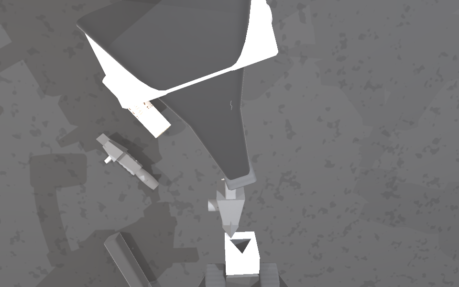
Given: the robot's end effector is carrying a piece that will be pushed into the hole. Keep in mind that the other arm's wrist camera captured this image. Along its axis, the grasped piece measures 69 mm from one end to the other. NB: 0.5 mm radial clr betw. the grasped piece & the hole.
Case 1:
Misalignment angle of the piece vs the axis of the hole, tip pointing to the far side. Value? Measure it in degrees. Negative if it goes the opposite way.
8
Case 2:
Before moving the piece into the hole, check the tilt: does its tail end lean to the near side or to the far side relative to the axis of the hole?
near side
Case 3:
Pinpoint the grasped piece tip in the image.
(230, 231)
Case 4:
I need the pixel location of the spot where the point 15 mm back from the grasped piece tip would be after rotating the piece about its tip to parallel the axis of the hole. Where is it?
(230, 204)
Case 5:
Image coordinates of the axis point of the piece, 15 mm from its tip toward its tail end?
(230, 207)
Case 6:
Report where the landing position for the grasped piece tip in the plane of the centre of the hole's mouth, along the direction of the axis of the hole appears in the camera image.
(230, 233)
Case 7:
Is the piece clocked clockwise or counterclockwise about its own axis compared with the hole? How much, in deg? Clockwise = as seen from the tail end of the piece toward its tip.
1 degree clockwise
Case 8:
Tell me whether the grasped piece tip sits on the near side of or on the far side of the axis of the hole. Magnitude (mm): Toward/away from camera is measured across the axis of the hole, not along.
6.5 mm to the far side
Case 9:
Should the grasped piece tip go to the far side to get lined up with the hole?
no
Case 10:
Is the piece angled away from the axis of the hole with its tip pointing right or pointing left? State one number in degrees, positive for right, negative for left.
0
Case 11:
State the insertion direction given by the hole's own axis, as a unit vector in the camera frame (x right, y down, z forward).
[0.01, 0.94, 0.34]
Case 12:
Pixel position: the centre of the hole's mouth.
(241, 243)
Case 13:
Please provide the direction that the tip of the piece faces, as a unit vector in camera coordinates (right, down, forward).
[0.01, 0.88, 0.47]
